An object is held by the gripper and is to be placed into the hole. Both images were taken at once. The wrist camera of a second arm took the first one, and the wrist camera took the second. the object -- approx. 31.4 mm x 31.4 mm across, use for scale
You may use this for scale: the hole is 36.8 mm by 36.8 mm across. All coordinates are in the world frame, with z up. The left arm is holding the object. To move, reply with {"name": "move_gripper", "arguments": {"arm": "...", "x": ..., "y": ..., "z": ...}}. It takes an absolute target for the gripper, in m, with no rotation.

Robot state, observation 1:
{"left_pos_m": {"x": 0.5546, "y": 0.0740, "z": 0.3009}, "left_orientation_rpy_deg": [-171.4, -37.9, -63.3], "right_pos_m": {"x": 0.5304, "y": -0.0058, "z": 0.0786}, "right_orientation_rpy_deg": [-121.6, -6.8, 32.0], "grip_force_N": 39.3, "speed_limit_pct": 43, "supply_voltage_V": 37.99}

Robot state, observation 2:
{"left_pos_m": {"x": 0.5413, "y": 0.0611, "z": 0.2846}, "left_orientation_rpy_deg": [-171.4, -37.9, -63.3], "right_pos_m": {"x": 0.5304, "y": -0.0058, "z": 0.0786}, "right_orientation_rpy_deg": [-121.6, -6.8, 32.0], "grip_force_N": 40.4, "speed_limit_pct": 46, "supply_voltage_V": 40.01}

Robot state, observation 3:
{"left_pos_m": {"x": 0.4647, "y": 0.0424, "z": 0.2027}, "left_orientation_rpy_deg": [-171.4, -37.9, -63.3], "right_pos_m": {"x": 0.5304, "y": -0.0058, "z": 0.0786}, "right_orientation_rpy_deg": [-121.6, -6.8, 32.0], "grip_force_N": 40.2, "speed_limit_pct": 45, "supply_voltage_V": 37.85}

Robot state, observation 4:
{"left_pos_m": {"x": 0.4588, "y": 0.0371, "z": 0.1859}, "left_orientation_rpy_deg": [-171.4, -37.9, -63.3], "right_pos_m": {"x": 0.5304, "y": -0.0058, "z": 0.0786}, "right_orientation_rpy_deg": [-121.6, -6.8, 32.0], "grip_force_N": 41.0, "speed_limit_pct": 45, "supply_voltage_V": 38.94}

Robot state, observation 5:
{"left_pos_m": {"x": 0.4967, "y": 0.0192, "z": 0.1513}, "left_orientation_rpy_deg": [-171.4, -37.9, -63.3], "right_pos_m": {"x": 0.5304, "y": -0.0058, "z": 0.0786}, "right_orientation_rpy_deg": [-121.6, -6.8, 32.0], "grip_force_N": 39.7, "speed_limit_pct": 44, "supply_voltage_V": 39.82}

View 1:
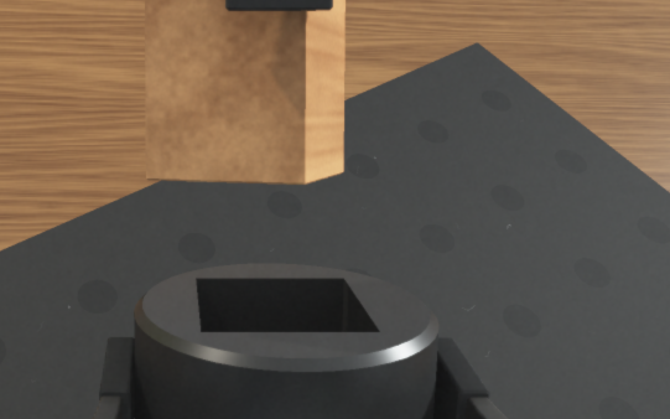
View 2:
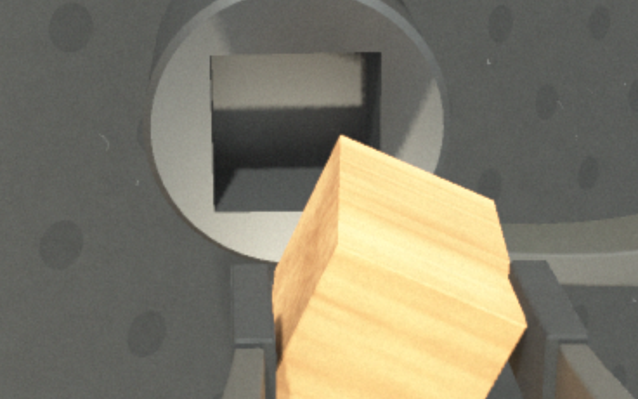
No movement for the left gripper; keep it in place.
{"name": "move_gripper", "arguments": {"arm": "left", "x": 0.4967, "y": 0.0192, "z": 0.1513}}
